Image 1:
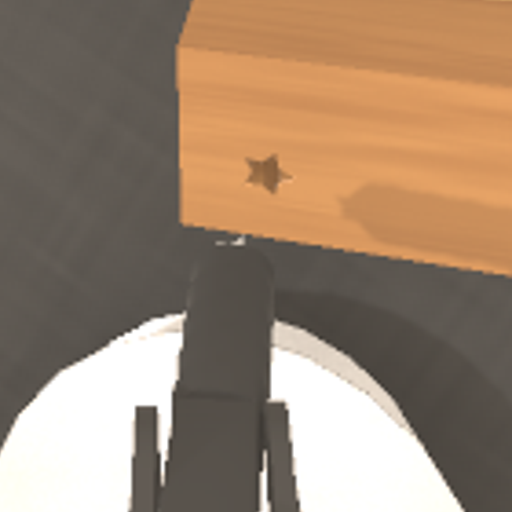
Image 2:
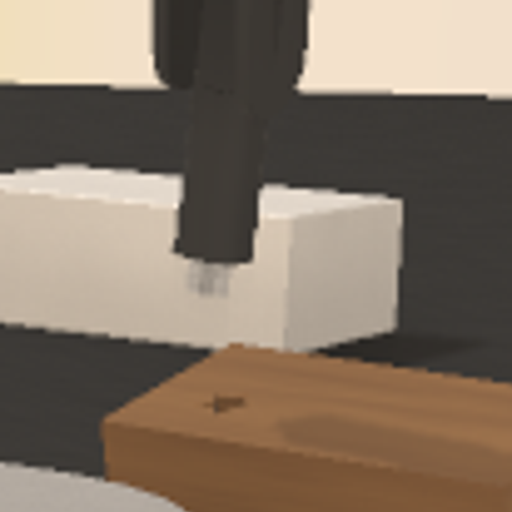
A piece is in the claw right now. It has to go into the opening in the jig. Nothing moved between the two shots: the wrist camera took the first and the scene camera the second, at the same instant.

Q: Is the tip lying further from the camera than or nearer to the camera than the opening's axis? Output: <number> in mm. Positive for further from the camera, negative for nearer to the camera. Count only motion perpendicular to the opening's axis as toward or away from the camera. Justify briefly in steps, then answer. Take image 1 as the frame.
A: Image 1: tip at (235, 256), opening at (266, 174)
Image 2: tip at (208, 293), opening at (225, 403)
Let g be the gap along the axis, d the offset away from image 1's camera, and s the offset to the right in image 1
s ≈ -2.0 mm
In image 1 it looks 10.8 mm out along the axis: 0.7 g + 0.71 d + 0.01 s = 10.8
In image 2 it looks 15.7 mm out along the axis: 0.94 g - 0.25 d - 0.25 s = 15.7
Solving: g = 16.0 mm, d = -0.6 mm
Answer: -0.6
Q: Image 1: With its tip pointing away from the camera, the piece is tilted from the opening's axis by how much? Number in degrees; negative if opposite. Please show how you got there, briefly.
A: Tip at (235, 256)
30 mm back along its center line: (218, 434)
If it were straight, that would be at (189, 482)
The difference has a component of 45.6 px nearer to the camera
At about 6.32 px/mm, that's 45.6 / 6.32 = 7.2 mm
Its back end leans asin(7.2 / 30) = 14° that way, so its tip points further from the camera
Answer: 14
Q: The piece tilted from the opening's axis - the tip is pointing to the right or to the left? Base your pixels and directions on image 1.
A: left
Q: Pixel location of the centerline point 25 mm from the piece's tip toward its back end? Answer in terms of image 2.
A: (229, 120)
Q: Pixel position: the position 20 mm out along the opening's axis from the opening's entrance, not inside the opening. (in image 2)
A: (212, 270)
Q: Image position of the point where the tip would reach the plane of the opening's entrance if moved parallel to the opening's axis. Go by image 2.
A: (218, 399)
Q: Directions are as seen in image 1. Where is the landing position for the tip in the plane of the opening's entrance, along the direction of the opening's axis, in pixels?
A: (254, 167)
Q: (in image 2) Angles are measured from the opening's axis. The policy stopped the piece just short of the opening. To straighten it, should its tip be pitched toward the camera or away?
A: Its tip should be pitched away from the camera.
